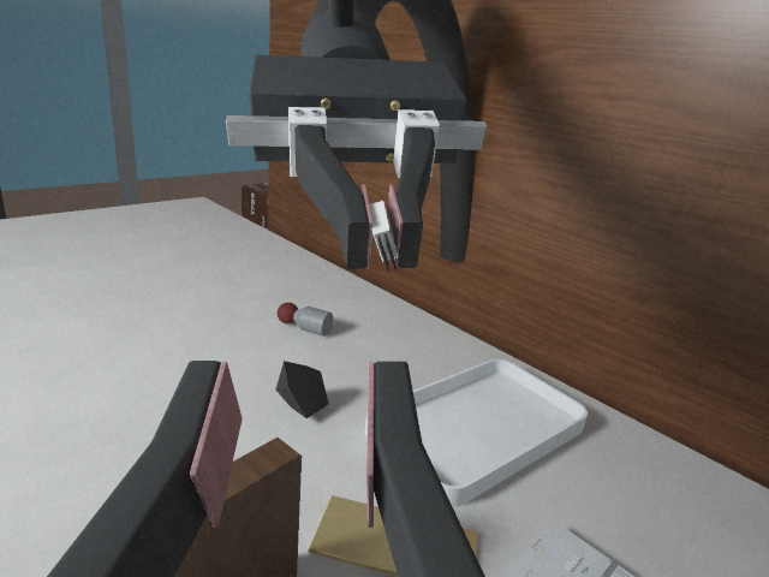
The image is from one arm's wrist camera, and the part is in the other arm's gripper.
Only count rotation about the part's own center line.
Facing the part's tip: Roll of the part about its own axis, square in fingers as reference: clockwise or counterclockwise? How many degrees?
19° counterclockwise
